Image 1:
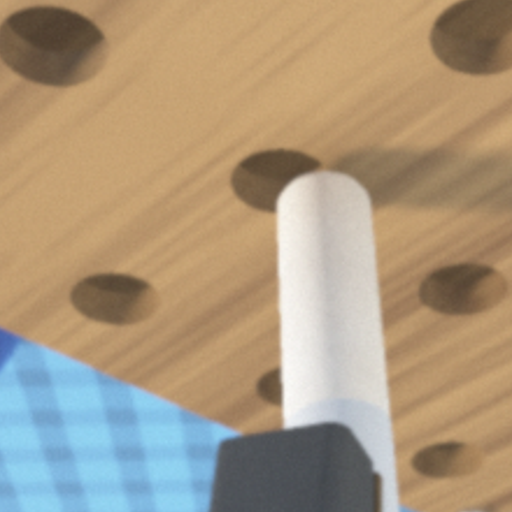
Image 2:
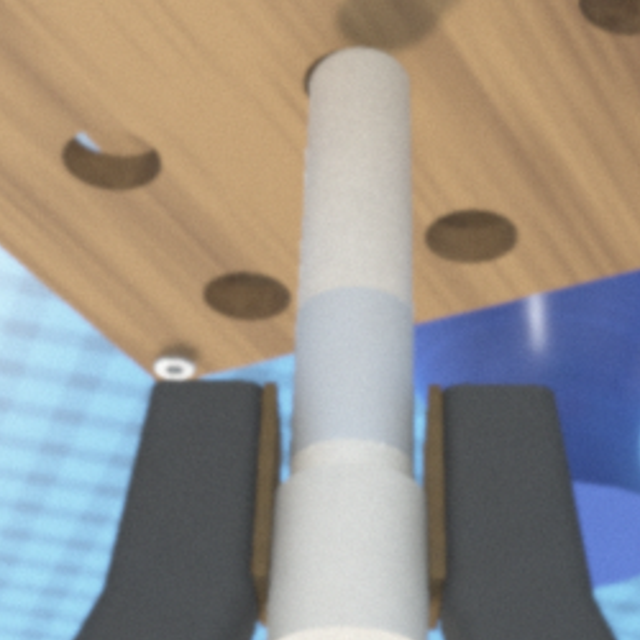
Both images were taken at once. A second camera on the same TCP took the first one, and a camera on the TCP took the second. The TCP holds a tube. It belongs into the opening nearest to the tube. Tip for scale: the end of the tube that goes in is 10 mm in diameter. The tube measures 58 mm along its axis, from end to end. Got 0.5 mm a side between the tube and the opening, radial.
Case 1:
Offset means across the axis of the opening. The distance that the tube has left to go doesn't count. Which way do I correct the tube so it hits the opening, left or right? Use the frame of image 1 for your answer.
left
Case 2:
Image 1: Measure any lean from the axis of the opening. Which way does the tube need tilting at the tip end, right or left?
Right
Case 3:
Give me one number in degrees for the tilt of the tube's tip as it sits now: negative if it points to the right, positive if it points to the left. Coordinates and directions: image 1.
+1.9°
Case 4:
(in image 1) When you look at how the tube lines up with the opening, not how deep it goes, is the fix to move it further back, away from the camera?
Yes
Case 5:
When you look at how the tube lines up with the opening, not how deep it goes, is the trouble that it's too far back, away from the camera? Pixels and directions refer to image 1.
No
